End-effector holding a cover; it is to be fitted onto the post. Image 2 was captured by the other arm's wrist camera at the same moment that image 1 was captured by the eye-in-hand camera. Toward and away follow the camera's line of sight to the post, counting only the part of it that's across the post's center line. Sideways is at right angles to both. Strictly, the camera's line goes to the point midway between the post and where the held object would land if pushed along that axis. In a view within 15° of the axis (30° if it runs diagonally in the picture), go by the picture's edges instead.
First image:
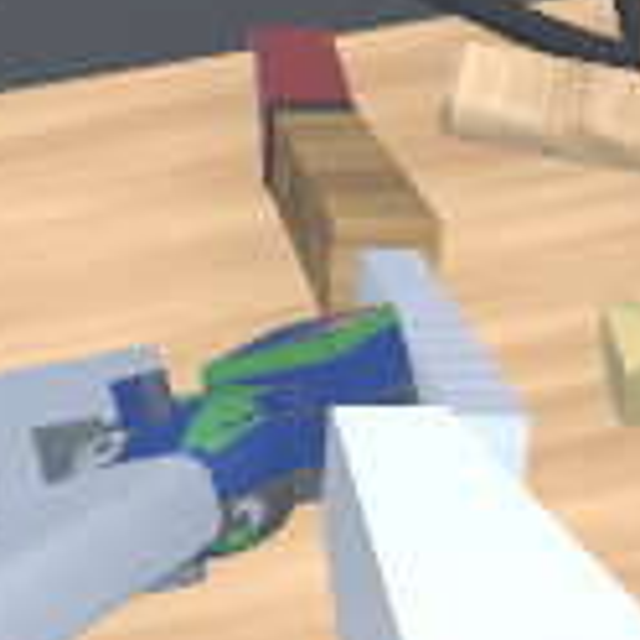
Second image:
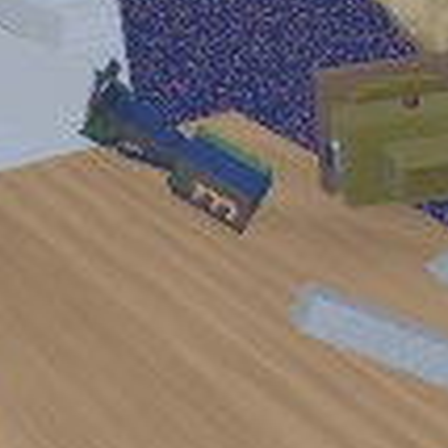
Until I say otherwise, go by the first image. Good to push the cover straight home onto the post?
Not yet. Tilt the cover's back end 24° right and 17° to the far side, pivoting on its leading end. Twist it 19° clockwise, as seen from its back end. Move the cover 8.1 mm right and 16.6 mm to the far side. Then guide it straight on.
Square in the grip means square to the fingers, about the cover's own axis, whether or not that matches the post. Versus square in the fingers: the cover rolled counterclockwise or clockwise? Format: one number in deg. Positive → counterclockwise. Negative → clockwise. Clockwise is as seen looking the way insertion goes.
19
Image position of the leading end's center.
(350, 380)
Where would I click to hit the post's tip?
(488, 453)
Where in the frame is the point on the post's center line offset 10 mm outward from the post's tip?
(509, 490)
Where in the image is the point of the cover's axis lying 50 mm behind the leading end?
(66, 554)
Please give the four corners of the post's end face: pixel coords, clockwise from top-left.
(452, 416), (529, 416), (523, 489), (447, 489)
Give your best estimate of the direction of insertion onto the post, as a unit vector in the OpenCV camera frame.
[0.00, -0.36, 0.93]
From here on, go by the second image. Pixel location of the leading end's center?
(256, 202)
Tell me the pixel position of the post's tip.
(303, 305)
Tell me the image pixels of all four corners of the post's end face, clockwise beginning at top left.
(307, 279), (318, 295), (299, 330), (289, 314)
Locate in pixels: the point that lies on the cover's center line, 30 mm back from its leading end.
(115, 117)
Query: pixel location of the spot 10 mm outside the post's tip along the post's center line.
(255, 286)
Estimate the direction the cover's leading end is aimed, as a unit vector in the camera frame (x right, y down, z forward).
[0.86, 0.51, 0.02]
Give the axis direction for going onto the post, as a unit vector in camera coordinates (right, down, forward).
[0.83, 0.28, 0.47]
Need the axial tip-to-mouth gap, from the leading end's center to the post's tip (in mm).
11.0 mm
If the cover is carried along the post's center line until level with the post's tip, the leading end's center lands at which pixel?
(307, 224)
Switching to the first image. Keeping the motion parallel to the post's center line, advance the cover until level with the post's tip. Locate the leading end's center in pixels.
(334, 344)
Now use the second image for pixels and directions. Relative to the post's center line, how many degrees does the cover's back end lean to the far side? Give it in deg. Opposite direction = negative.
28
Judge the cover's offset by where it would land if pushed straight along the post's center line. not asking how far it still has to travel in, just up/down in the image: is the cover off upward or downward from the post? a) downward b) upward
b
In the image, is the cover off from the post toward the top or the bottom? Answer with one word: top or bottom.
top
